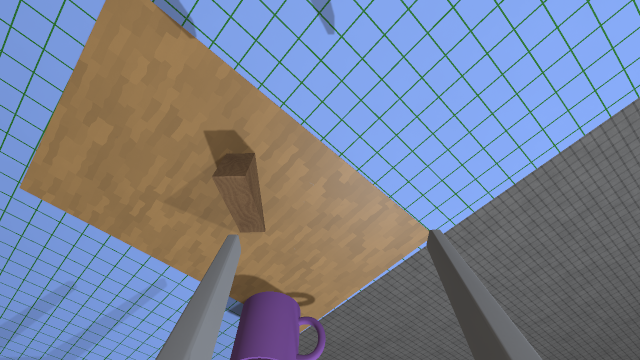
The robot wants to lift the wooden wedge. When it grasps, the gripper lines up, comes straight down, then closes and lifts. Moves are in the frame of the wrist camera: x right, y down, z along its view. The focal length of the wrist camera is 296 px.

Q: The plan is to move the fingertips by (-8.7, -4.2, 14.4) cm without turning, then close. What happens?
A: It's held firmly, and lifts cleanly.

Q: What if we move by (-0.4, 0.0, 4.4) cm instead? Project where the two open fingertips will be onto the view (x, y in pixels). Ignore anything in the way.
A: (251, 228) and (399, 225)

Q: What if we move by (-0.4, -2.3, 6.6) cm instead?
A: (258, 193) and (391, 190)

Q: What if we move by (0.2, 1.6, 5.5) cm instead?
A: (262, 247) and (402, 244)
